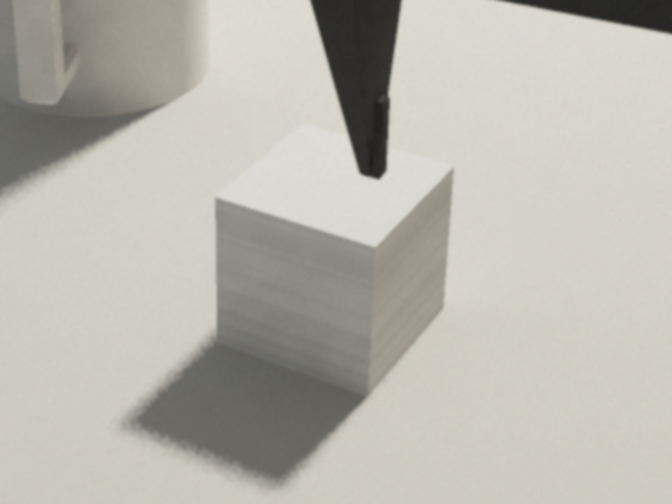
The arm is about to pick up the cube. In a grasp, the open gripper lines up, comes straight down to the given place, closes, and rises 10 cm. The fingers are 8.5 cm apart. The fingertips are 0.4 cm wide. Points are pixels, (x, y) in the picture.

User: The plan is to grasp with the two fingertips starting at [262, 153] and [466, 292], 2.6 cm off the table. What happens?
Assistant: It's held firmly, and lifts cleanly.
